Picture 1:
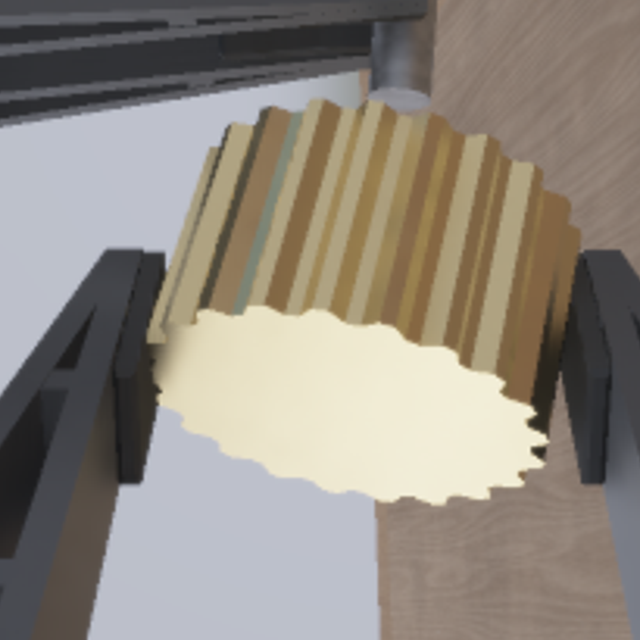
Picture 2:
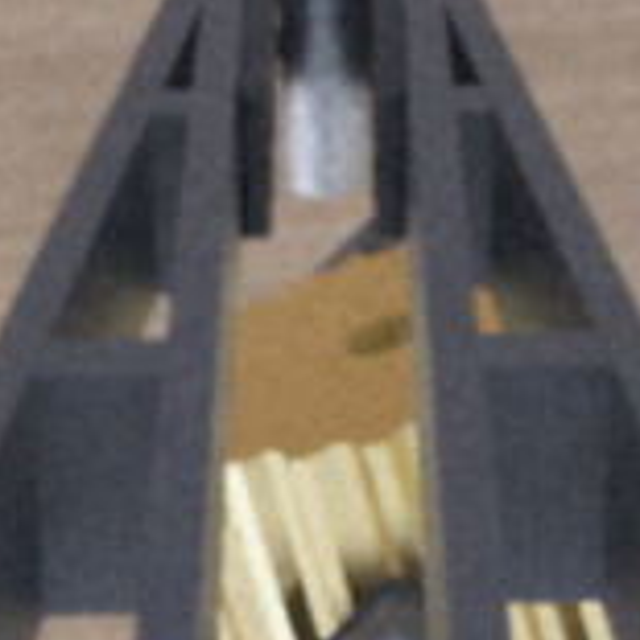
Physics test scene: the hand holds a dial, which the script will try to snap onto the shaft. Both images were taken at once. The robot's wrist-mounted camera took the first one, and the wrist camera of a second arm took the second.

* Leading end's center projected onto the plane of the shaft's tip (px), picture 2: [379, 173]
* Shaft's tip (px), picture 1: [399, 99]
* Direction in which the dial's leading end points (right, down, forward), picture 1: [0.20, -0.76, 0.61]
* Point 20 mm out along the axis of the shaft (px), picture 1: [384, 301]

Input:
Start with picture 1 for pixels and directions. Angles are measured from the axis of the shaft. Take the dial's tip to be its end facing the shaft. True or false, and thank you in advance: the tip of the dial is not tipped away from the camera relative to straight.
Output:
False
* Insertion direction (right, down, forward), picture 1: [0.06, -0.91, 0.40]
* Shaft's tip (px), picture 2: [328, 175]
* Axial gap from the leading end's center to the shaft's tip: 0.0126 m

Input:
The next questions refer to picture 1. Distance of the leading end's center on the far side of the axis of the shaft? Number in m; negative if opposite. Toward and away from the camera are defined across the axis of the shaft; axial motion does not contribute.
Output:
-0.0036

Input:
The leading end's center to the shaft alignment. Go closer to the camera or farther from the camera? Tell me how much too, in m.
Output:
Farther, 0.0036 m
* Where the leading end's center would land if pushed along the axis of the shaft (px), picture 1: [400, 86]
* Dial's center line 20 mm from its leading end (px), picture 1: [341, 410]
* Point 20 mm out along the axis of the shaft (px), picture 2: [337, 429]
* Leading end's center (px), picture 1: [390, 213]
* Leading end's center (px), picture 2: [384, 334]

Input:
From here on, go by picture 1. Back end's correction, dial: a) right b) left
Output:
a

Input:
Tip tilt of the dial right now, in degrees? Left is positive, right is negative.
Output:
-8°

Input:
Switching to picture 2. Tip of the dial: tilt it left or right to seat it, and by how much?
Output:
Right by 15°
